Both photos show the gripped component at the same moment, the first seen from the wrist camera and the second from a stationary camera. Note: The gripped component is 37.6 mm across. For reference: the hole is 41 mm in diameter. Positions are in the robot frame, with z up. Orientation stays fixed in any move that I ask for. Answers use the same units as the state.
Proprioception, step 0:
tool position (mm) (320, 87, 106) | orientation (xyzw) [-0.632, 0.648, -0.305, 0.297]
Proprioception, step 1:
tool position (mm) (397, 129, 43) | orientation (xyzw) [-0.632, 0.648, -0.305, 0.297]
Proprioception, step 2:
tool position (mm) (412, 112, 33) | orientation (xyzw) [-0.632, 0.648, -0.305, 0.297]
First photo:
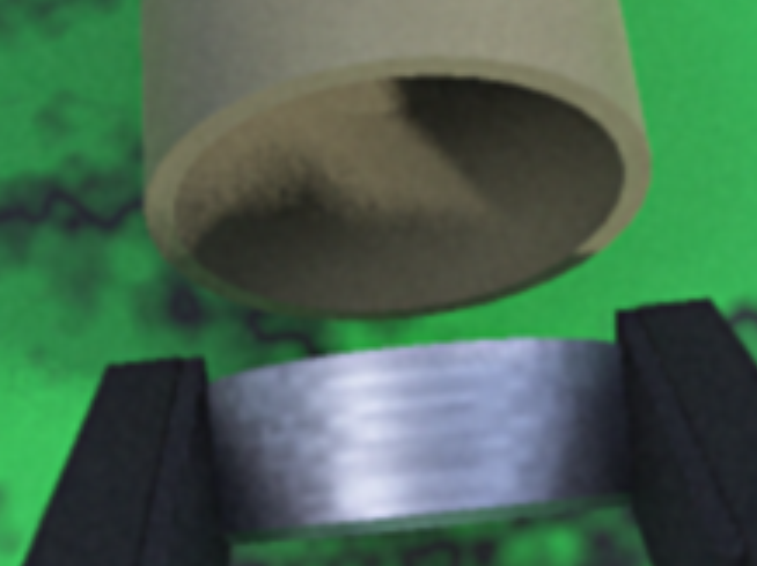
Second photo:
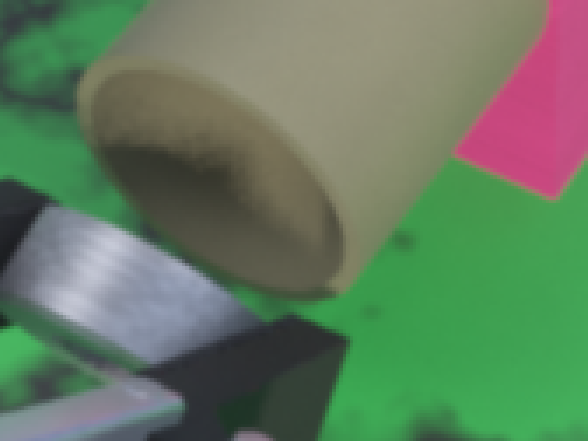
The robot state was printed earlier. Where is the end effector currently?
(412, 112, 33)

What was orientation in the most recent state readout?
[-0.632, 0.648, -0.305, 0.297]

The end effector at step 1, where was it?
(397, 129, 43)
